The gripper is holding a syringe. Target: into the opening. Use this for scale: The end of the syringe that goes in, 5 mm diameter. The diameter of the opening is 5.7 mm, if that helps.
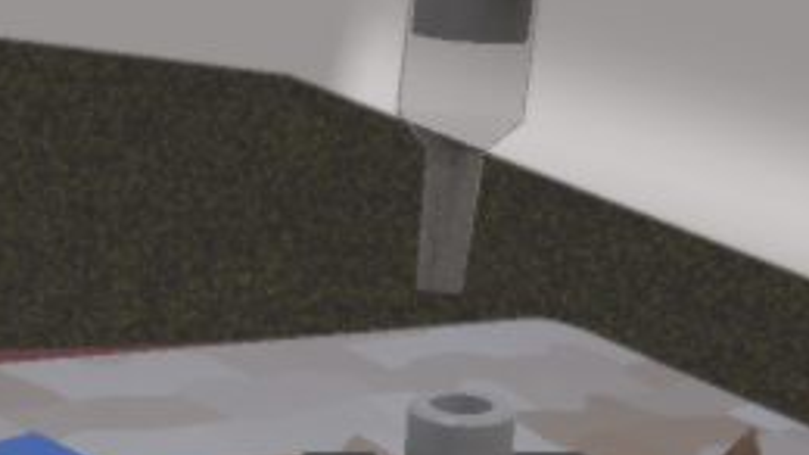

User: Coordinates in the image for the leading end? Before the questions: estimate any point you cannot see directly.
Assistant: (438,290)
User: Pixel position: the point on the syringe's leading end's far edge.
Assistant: (438,289)
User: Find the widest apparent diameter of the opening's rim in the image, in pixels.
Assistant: 65 px
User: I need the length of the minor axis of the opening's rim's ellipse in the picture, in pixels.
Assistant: 20 px
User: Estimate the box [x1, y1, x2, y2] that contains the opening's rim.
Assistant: [429, 394, 494, 414]
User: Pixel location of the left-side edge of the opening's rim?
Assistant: (429,402)
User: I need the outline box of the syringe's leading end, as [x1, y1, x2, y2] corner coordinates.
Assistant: [416, 288, 460, 293]
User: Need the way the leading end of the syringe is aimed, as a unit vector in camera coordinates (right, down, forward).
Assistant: [-0.09, 0.98, 0.19]
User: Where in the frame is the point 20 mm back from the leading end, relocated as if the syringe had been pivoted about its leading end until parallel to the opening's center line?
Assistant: (452,63)
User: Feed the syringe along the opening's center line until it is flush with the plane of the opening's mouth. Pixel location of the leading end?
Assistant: (432,383)
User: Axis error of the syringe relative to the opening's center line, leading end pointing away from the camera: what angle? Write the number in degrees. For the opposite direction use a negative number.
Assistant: -10.8
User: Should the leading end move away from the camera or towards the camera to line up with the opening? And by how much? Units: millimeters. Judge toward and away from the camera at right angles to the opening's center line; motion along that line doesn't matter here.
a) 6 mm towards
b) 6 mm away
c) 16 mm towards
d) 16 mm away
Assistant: a
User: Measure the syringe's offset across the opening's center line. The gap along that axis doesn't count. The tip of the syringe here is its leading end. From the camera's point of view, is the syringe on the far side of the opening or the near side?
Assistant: The far side
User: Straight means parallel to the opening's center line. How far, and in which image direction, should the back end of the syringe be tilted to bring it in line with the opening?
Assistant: 3.2° to the left
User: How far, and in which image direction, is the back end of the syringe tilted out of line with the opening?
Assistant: 3.2° to the right
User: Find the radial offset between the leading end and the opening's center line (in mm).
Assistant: 6 mm
